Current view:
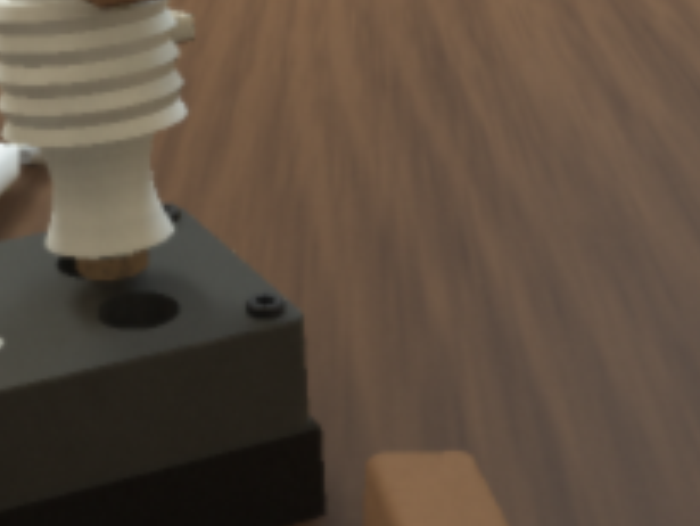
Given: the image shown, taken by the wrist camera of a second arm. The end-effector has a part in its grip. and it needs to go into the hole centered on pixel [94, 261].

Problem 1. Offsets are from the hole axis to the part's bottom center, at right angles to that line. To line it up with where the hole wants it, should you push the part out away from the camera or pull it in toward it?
Push out
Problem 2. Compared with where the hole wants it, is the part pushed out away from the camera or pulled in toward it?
Pulled in
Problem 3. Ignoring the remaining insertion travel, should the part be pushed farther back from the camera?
Yes.
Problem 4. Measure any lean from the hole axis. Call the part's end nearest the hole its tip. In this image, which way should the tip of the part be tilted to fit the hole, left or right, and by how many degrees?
Left, 3 degrees
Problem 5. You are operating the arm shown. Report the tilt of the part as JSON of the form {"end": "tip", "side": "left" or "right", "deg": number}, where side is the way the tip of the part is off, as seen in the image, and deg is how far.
{"end": "tip", "side": "right", "deg": 3}
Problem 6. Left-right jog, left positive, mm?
3.3 mm
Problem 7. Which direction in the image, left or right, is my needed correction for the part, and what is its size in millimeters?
Left, 3.3 mm
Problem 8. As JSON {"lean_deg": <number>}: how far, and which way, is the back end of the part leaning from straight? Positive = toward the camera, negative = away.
{"lean_deg": -6}
